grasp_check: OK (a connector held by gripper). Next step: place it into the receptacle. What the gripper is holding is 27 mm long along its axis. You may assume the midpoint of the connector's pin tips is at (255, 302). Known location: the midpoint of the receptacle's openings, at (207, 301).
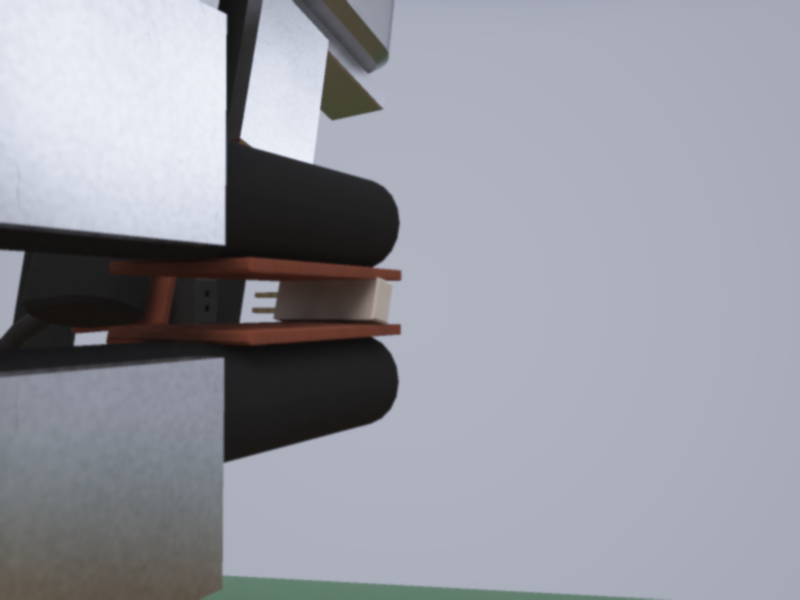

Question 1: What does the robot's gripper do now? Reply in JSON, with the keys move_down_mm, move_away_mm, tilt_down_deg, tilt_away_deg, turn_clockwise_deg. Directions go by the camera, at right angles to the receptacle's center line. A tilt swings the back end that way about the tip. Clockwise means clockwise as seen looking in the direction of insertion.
{"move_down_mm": -0.1, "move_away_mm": 1.8, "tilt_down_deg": 1, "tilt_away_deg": 11, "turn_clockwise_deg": -13}
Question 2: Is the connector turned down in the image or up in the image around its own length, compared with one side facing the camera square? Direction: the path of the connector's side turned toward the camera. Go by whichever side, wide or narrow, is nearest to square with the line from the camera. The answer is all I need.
up
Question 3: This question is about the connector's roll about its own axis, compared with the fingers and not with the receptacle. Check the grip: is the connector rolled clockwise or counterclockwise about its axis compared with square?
clockwise
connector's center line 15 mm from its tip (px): (320, 302)
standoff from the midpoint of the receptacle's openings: 11.5 mm
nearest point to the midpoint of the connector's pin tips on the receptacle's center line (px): (261, 302)
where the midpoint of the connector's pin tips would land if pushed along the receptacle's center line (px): (200, 302)
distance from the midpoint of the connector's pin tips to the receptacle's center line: 1.8 mm
